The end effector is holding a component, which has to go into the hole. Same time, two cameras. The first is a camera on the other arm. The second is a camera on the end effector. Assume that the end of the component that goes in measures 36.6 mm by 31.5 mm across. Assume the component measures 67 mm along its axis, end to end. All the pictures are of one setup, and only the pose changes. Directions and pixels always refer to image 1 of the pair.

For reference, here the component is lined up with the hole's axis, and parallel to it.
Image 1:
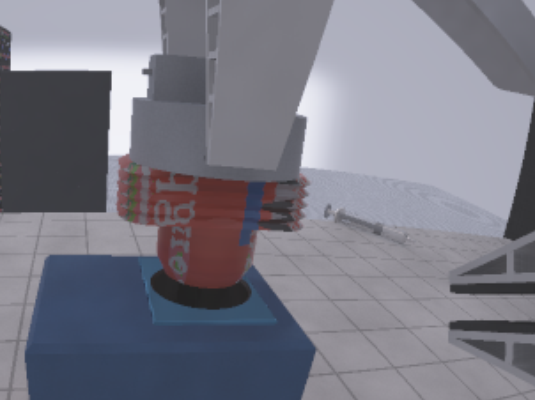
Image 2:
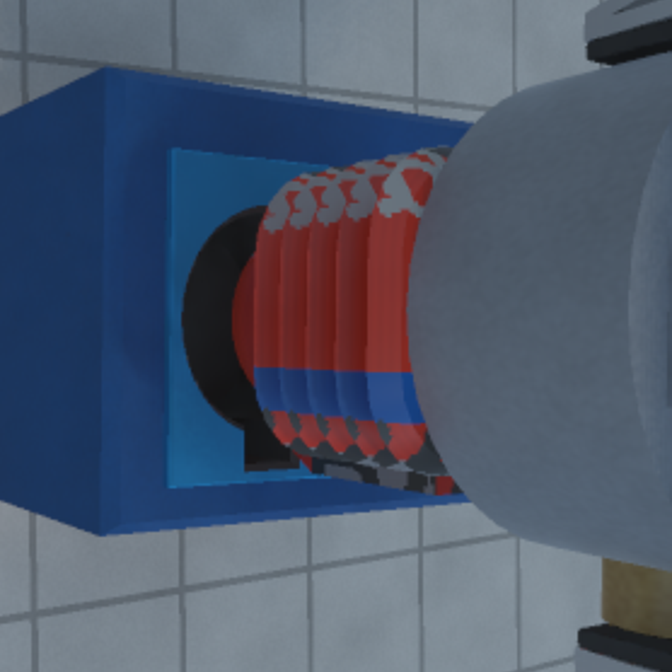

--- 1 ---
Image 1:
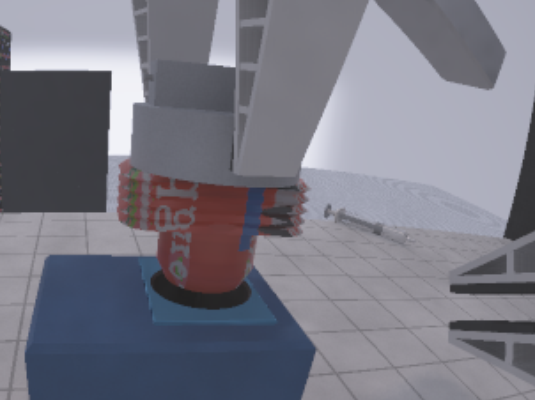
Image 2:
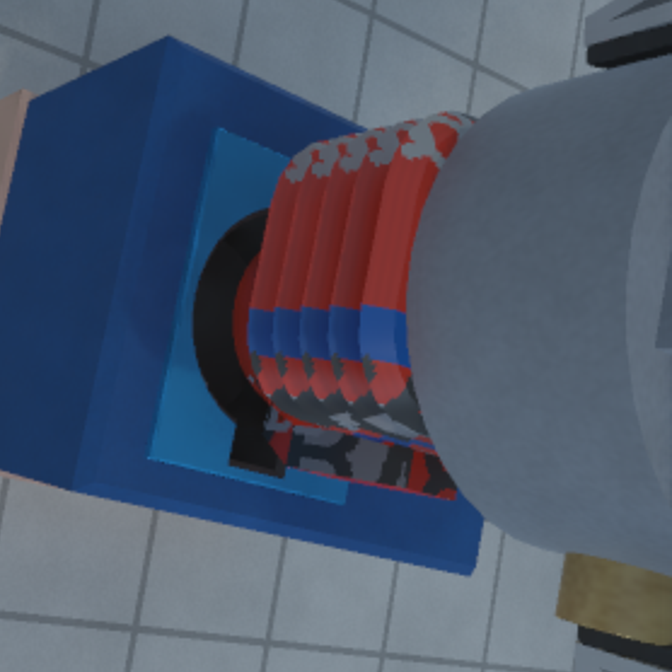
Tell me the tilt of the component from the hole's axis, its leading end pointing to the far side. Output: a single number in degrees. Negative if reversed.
0
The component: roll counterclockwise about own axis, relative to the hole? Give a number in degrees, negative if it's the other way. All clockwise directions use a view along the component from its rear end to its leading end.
0
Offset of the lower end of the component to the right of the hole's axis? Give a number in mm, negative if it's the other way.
0
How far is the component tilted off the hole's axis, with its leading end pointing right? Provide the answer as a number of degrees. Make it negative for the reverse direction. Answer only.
0
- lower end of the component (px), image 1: (202, 275)
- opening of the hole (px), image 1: (201, 284)
